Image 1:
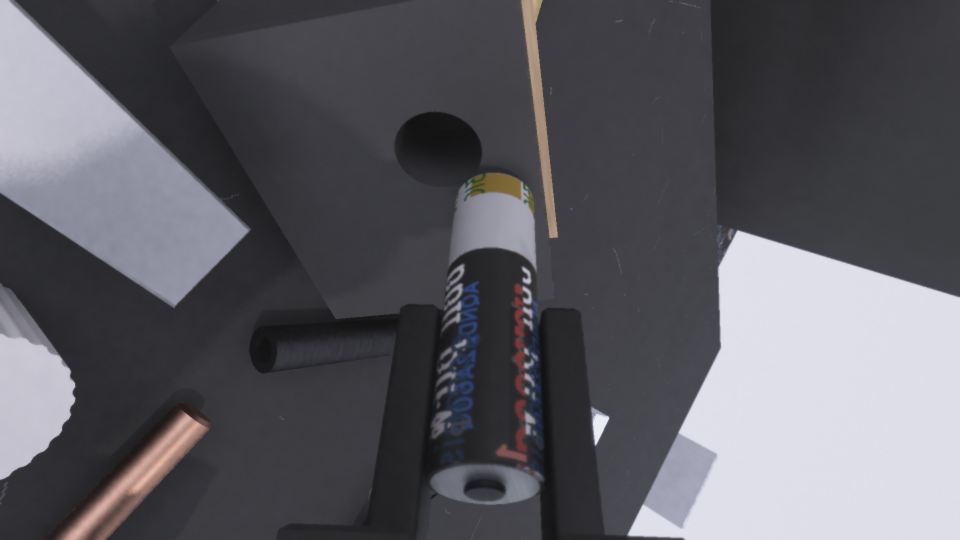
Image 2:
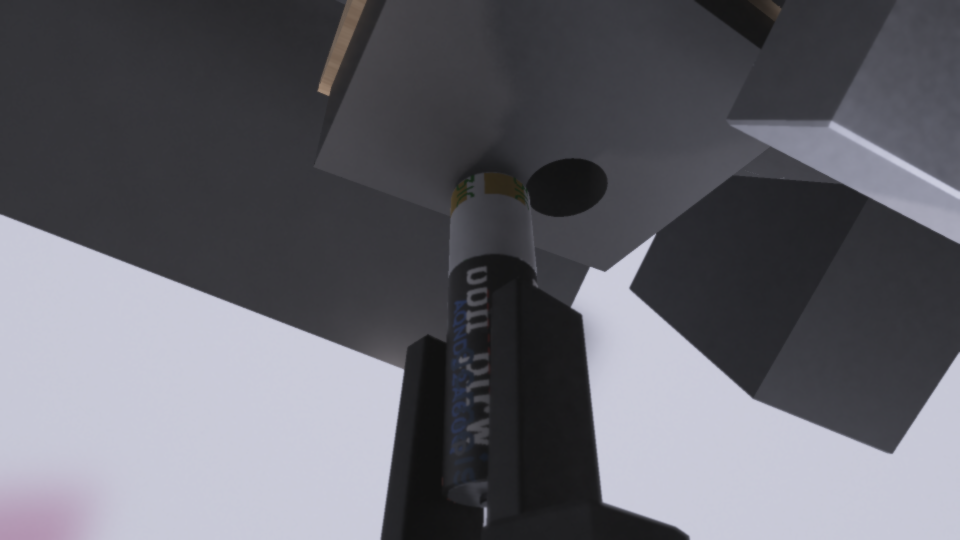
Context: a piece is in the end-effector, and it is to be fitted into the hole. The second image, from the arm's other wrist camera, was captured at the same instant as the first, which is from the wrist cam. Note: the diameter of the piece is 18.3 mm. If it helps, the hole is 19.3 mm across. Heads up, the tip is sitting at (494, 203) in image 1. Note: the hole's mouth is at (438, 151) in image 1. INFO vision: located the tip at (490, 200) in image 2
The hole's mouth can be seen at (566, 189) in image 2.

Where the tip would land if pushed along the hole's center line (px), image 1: (494, 198)
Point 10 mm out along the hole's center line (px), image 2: (571, 221)
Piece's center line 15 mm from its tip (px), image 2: (491, 250)
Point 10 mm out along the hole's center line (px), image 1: (433, 178)
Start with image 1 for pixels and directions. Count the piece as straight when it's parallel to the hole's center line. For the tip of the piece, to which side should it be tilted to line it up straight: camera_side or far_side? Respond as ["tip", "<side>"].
["tip", "far_side"]
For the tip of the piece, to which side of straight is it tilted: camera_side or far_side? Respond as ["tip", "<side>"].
["tip", "camera_side"]
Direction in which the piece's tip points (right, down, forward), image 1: [0.04, -0.74, 0.67]
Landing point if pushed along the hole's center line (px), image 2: (489, 194)
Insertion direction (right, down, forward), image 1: [0.04, -0.72, 0.69]
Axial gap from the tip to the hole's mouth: 2 mm
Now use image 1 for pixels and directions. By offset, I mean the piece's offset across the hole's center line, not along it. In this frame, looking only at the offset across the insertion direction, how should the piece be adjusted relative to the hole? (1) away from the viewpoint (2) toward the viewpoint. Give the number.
2
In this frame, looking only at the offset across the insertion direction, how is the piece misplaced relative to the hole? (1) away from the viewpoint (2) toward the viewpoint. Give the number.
1
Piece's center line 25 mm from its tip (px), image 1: (491, 284)
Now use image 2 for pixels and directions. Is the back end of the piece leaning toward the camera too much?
Yes
